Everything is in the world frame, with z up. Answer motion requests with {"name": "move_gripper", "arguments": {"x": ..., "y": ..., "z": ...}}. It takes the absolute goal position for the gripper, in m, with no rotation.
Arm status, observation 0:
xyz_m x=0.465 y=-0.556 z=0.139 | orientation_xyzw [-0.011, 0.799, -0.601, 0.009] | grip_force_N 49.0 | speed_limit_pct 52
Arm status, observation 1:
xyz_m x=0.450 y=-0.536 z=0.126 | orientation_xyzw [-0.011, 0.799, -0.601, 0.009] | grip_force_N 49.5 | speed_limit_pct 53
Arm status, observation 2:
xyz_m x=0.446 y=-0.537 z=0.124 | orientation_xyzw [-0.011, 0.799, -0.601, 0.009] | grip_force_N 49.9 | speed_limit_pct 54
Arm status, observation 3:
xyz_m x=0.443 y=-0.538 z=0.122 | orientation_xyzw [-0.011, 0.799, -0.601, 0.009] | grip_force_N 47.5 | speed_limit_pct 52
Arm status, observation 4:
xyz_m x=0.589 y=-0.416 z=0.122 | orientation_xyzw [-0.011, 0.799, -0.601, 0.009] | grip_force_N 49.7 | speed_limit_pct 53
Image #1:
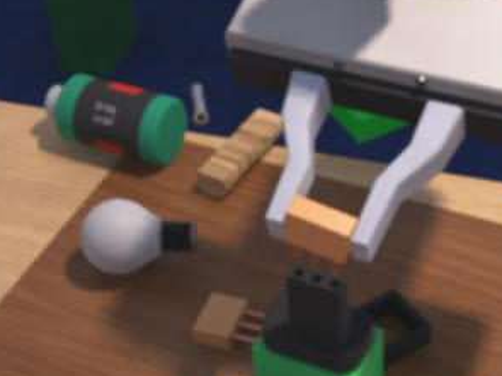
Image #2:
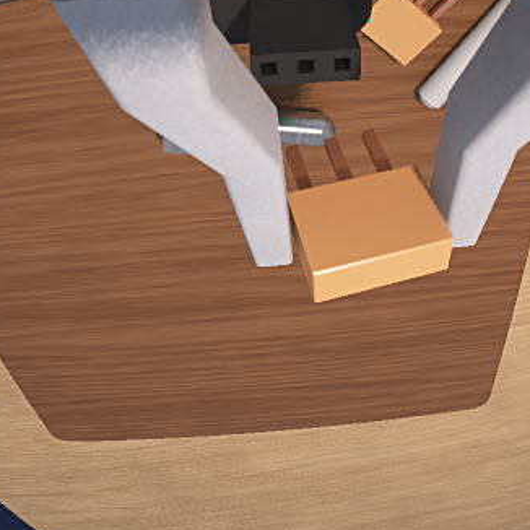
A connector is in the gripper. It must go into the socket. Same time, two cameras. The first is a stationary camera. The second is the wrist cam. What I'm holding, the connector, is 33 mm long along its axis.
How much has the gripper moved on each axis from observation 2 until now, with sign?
x=0.143 y=0.121 z=-0.002
